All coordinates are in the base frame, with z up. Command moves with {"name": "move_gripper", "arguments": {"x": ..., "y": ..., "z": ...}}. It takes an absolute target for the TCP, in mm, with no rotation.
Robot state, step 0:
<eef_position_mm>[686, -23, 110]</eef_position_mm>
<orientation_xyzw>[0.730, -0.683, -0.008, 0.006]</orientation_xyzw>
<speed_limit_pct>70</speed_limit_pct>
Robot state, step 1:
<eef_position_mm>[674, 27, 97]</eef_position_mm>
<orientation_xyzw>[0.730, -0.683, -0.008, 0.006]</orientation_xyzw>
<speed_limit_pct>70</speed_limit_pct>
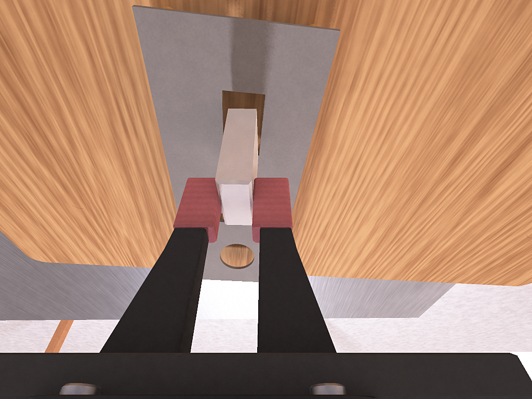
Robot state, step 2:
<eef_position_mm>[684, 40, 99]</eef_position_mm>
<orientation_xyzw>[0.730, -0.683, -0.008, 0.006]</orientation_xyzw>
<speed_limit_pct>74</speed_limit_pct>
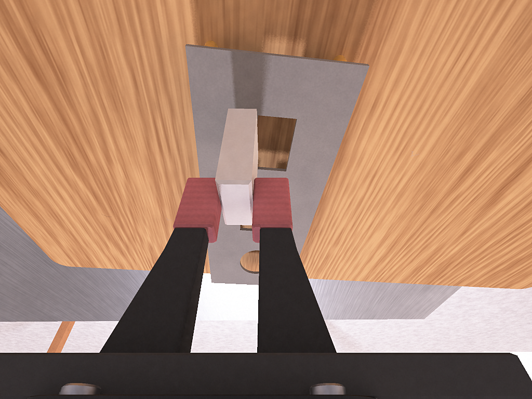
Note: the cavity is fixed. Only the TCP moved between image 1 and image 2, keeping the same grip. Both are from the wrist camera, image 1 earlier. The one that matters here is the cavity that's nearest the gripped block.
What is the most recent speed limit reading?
74%

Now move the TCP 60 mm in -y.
{"name": "move_gripper", "arguments": {"x": 684, "y": -20, "z": 99}}

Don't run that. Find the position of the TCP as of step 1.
[674, 27, 97]
